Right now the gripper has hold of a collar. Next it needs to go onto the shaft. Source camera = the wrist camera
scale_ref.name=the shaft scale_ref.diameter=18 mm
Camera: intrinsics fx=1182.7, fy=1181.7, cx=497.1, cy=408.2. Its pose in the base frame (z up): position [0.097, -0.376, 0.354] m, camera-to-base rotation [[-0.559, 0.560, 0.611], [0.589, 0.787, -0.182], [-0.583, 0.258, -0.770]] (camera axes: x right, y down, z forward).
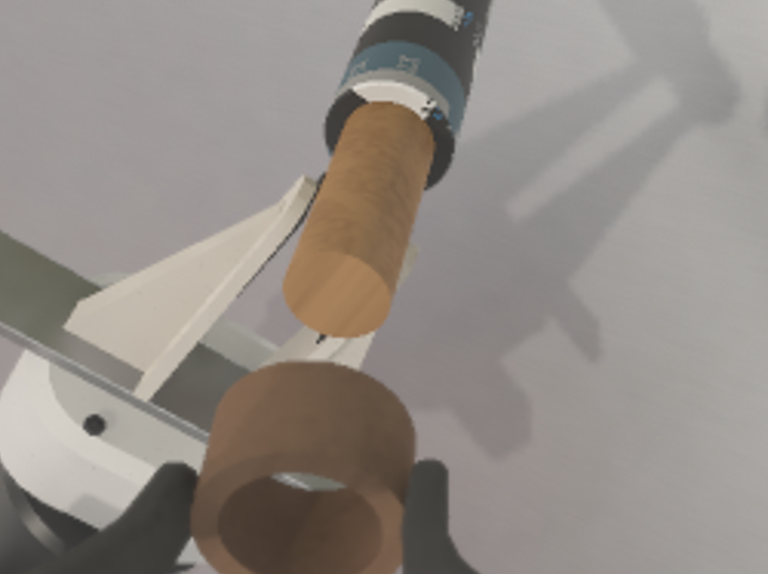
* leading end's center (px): (315, 436)
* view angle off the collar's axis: 43.0°
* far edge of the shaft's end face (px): (324, 334)
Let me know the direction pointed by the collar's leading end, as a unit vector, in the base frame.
[0.10, -0.66, -0.74]
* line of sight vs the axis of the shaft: 40.2°
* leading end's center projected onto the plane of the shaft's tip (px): (387, 210)
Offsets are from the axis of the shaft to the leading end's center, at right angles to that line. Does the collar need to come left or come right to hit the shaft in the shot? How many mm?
Left, 3 mm
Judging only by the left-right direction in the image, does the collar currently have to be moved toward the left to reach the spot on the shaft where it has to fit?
Yes
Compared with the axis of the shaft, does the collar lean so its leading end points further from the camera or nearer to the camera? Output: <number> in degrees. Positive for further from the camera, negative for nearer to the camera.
4.4
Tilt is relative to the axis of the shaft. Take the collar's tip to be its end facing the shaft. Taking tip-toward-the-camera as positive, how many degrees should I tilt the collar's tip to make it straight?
4.4 degrees
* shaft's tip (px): (336, 296)
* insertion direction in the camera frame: [0.11, -0.68, 0.72]
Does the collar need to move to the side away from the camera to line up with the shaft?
Yes
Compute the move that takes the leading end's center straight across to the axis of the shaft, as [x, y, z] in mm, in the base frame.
[19.9, 1.6, -1.2]
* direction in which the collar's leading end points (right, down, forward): [-0.01, -0.66, 0.75]
